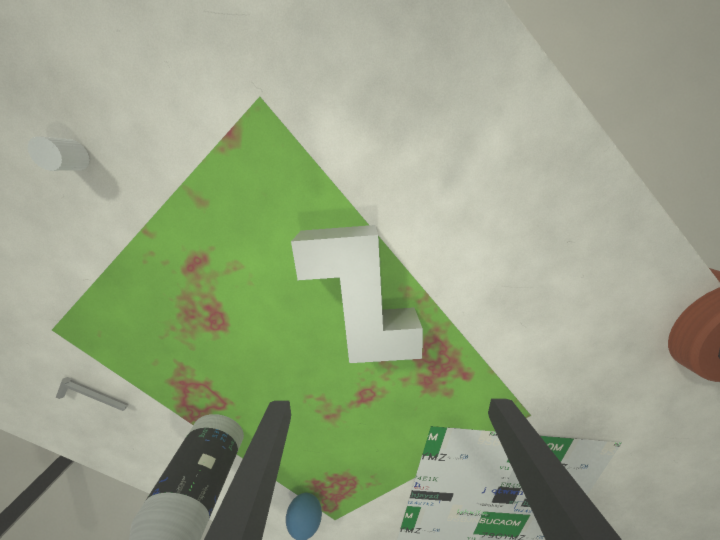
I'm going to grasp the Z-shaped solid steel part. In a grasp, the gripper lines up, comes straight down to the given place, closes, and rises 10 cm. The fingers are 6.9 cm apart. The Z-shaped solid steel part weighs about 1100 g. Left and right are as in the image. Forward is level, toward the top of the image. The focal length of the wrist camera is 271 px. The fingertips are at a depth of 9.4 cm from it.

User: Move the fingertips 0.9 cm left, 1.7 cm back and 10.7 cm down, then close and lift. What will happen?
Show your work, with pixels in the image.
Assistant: Open fingertips: [314, 303] and [408, 302]
Their height above the table: 2.7 cm
Way in: clear.
The fingers overlap it by 0.5 cm from their tips.
Width at the pads: 2.7 cm
Once gripped, the pads press on it head-on.
Weight: about 1100 g
Center of mass: [362, 295], 0.1 cm horizontally from the middle of where it's gripped
The pads can hold that.
Answer: It's held firmly, and lifts cleanly.

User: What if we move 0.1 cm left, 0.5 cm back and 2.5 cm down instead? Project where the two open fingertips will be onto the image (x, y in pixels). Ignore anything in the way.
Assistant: [301, 368] and [459, 367]

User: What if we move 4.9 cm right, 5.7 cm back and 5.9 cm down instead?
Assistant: [398, 396] and [509, 395]

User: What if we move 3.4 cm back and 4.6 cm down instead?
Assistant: [315, 382] and [441, 381]

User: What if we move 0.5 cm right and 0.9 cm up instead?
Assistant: [299, 431] and [518, 429]
